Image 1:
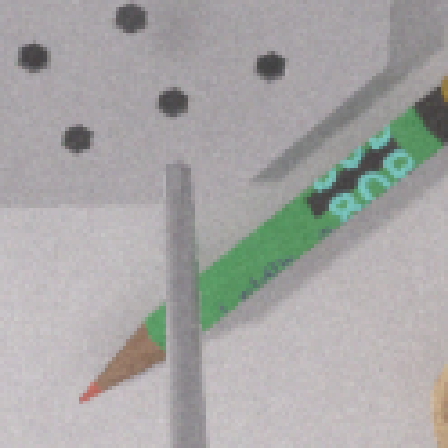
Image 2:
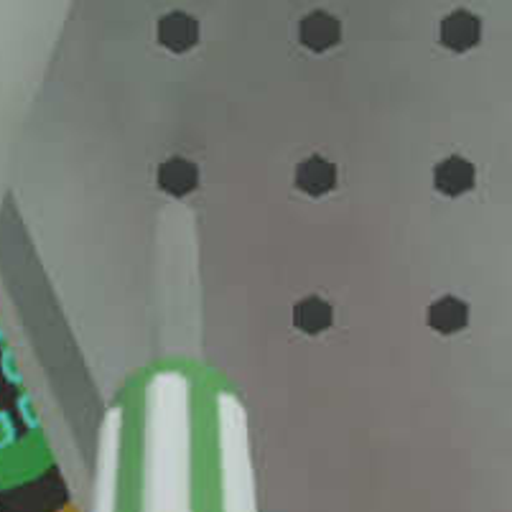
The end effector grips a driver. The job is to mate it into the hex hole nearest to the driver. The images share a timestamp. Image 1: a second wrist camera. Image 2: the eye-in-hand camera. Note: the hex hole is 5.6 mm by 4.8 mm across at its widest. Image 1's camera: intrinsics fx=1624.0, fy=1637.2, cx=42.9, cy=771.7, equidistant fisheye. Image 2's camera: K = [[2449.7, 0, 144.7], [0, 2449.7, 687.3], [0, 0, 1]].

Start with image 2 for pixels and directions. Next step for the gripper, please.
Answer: It's lined up and straight, so slide it straight in.
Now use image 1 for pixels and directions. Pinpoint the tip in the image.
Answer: (177, 172)
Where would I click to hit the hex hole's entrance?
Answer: (173, 103)
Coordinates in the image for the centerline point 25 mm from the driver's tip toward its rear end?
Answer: (181, 259)
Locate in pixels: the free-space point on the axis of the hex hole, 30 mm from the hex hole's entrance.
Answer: (176, 194)
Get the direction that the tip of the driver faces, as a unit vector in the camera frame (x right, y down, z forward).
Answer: [0.04, -0.77, 0.64]
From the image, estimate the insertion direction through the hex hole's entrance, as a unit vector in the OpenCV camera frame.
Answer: [0.05, -0.77, 0.63]
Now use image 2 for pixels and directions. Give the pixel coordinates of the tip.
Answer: (176, 220)
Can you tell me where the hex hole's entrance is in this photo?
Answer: (177, 178)
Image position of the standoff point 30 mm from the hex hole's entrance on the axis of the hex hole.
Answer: (177, 231)
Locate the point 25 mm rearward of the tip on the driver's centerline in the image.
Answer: (176, 272)
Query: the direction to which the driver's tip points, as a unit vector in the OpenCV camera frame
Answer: [0.01, -0.39, 0.92]
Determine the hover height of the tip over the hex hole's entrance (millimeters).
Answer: 23.4
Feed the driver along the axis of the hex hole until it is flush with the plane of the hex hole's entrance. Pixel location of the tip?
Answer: (177, 179)
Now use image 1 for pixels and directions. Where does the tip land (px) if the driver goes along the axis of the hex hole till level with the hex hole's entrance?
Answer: (174, 103)
